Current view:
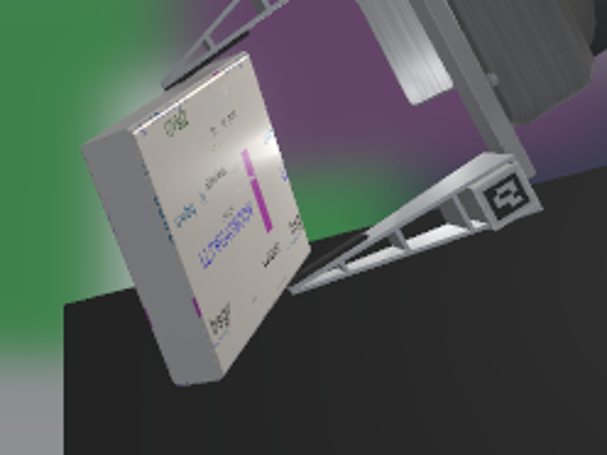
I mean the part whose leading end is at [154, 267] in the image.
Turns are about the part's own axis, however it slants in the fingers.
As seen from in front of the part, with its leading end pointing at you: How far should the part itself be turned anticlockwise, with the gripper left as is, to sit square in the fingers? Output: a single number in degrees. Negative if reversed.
+12.9
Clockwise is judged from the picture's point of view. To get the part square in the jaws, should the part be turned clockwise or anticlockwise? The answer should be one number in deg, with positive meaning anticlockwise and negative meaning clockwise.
+12.9
